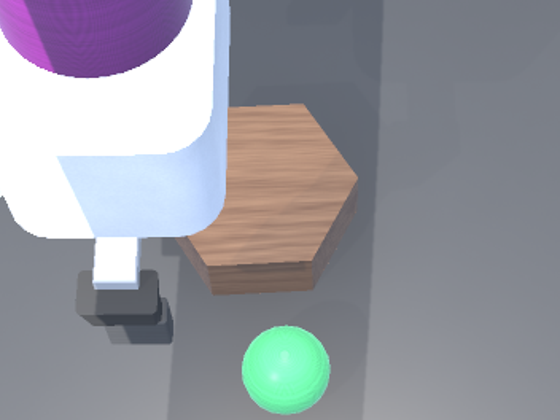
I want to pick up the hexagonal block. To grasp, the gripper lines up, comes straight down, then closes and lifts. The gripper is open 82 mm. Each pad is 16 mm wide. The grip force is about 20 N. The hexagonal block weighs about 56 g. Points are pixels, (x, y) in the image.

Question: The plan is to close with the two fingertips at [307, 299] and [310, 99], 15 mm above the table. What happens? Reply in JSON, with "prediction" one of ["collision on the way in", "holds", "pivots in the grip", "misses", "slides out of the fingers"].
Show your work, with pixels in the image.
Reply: Way in: clear.
The fingers overlap it by 12 mm from their tips.
Width at the pads: 63 mm
Once gripped, the pads press on it head-on.
Weight: about 56 g
Center of mass: [258, 199], 19 mm horizontally from the middle of where it's gripped
The pads can hold that.
Answer: {"prediction": "holds"}
